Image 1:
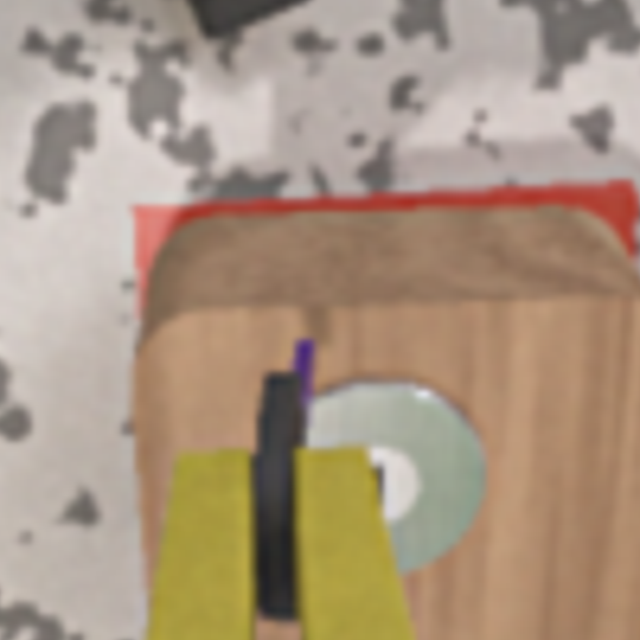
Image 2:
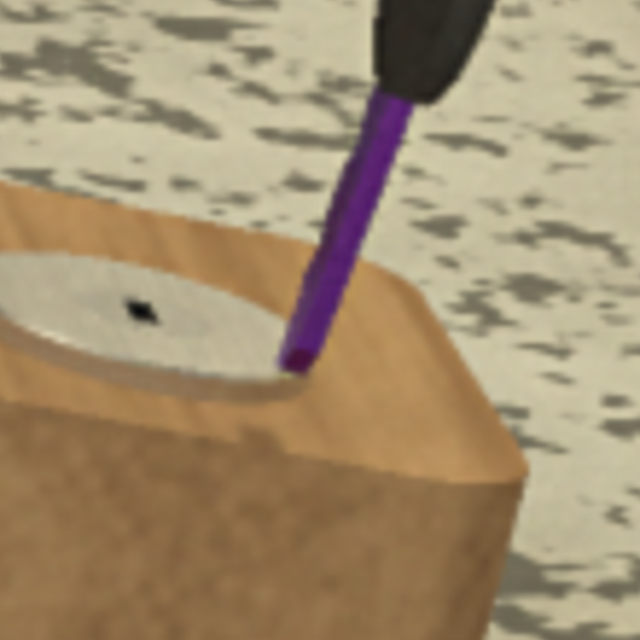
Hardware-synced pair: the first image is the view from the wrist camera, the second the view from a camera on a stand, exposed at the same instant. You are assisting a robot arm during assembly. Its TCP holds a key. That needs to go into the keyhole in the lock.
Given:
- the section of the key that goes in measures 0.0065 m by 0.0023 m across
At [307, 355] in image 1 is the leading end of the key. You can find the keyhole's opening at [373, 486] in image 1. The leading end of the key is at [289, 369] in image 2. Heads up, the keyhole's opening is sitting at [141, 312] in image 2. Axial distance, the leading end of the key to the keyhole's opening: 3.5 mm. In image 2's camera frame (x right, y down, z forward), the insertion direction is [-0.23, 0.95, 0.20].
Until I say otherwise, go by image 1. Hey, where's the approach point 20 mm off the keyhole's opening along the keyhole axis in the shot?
[385, 566]
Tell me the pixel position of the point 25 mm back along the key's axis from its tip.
[292, 440]
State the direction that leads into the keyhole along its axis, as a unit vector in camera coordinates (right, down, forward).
[-0.04, -0.32, 0.94]
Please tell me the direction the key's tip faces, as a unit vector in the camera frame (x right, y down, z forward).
[0.06, -0.28, 0.96]
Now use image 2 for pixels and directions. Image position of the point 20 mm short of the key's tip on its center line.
[372, 152]
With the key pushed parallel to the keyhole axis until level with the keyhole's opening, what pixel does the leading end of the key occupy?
[279, 408]
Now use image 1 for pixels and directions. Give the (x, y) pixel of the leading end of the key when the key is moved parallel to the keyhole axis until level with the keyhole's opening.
[307, 343]
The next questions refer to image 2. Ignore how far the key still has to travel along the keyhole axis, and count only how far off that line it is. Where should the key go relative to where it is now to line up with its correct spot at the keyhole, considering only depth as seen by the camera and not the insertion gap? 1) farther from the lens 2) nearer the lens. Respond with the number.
1
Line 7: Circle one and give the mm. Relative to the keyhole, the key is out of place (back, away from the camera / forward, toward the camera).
Forward, toward the camera, 19.5 mm
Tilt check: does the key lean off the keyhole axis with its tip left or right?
Left
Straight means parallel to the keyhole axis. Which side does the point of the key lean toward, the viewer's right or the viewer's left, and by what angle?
The viewer's left, 7°
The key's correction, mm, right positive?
-13.4 mm
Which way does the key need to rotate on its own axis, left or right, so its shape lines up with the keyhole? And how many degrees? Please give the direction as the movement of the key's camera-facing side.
Unclear from this view: somewhere between 20° left and 15° right. I'd look again from closer, or from another side.
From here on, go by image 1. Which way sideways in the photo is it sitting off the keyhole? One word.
left
